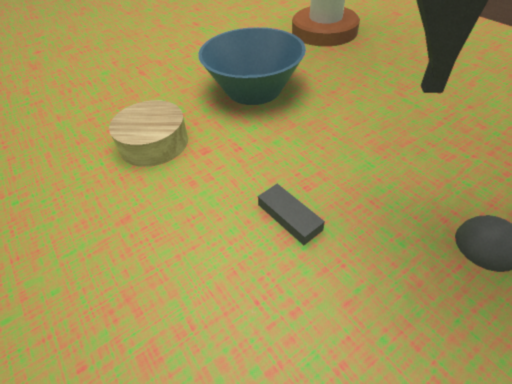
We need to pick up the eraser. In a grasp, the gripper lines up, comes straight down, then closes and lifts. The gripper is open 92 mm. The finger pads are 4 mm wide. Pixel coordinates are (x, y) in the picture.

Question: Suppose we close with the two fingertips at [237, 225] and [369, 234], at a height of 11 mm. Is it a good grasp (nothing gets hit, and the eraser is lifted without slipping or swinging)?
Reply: No
